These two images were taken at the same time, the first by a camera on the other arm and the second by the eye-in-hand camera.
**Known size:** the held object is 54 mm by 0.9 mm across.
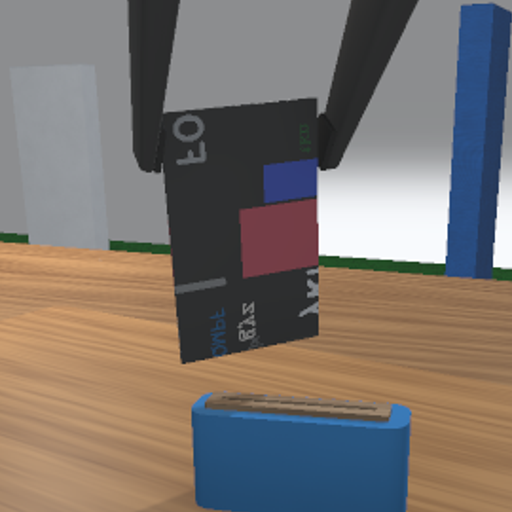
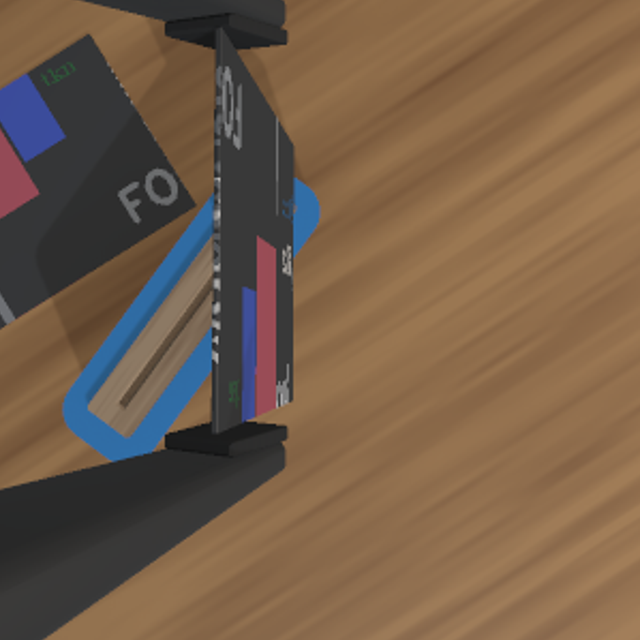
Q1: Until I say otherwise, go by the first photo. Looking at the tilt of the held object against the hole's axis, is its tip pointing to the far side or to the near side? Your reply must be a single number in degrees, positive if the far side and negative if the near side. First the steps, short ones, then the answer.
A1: If it were straight, the held object would be seen about 73° from end-on
It's seen about 65° from end-on
Its rear end leans 73 - 65 = 8° to the near side, so its tip points to the far side
=> +8
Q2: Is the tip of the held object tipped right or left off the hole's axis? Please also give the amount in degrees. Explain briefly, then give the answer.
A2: Tip at (251,349)
50 mm back along its center line: (245,215)
If it were straight, that would be at (248,211)
The difference has a component of 2.7 px left
At about 2.92 px/mm, that's 2.7 / 2.92 = 0.9 mm
Its rear end leans asin(0.9 / 50) = 1° that way, so its tip points right
=> 1° right
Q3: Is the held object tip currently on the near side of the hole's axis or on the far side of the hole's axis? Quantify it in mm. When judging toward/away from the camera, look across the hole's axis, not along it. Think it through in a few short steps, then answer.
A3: Tip at (251,349), hole at (297,403)
Gap along the axis ≈ 14.6 mm
Pushed straight in, it lands at (252,387)
Its miss has a component of 16.7 px to the far side
Scale that way ≈ 0.96 px/mm
Offset = 16.7 / 0.96 = 17.4 mm
=> 17.4 mm to the far side
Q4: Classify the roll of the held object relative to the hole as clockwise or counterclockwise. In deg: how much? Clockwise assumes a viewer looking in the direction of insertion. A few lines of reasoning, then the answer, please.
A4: Across its tip, its midline runs from (185,363) to (314,336)
Matched to the hole, that would run from (185,344) to (320,354)
So it's rolled about 36° counterclockwise
=> 36° counterclockwise
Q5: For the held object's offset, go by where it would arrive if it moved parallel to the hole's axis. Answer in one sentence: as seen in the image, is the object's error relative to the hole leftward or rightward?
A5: Its error is leftward.
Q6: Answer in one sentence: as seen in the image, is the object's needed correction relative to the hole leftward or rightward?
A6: Its needed correction is rightward.
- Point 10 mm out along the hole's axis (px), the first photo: (297,376)
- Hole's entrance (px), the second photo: (191,307)
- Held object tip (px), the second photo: (291,271)
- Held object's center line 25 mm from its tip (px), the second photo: (276,262)
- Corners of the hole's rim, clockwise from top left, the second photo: (258,211), (263,215), (125,404), (120,400)
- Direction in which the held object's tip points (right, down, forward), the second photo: [0.16, 0.10, 0.98]
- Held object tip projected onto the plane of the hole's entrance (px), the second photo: (291,271)
